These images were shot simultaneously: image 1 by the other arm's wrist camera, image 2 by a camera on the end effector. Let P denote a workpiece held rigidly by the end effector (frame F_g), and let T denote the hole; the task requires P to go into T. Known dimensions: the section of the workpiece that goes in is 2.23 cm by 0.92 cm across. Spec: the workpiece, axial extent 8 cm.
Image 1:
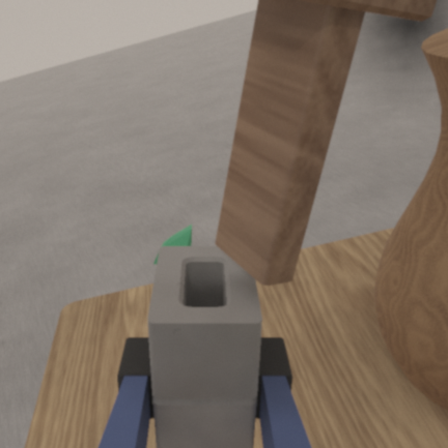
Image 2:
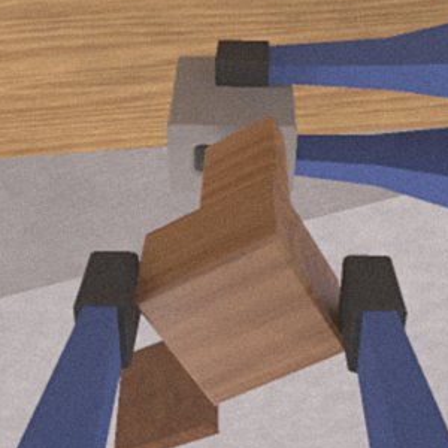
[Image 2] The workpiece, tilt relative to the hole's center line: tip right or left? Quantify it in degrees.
0°
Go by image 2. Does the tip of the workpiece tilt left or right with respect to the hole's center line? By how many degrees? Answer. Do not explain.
0°
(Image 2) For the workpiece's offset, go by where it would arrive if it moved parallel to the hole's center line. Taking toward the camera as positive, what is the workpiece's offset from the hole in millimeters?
11 mm
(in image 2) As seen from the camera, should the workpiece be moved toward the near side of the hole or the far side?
far
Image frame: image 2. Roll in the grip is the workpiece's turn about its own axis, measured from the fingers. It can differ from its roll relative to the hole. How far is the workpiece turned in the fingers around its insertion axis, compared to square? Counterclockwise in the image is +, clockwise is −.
30°
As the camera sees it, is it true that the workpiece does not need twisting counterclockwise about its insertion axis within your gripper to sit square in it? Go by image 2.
Yes
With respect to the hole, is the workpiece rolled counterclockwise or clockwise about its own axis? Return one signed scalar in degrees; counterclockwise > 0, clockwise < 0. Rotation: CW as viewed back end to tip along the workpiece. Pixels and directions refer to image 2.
30
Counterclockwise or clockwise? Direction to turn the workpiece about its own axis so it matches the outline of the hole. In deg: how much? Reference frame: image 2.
30° clockwise
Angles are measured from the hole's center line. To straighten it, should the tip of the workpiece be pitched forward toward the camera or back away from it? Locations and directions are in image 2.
The tip should be pitched forward toward the camera.
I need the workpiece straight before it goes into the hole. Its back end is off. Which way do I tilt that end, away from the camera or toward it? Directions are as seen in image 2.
Away from the camera.
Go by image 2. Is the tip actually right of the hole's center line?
Yes
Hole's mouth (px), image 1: (204, 279)
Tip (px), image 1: (252, 260)
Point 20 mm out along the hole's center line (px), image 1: (204, 206)
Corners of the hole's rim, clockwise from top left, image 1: (185, 258), (223, 258), (227, 304), (182, 304)
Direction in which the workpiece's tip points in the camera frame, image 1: [-0.15, 0.86, 0.49]
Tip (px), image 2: (244, 144)
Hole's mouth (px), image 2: (231, 160)
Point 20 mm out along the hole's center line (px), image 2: (230, 202)
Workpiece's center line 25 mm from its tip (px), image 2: (244, 187)
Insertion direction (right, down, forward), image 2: [0.01, -0.59, 0.81]
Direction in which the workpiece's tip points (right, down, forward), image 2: [0.01, -0.46, 0.89]
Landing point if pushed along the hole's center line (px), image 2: (244, 129)
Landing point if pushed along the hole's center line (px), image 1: (250, 287)
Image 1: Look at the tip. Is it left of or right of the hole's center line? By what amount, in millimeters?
12 mm right
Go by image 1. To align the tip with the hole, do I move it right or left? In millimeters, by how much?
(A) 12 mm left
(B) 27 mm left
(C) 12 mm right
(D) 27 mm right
A
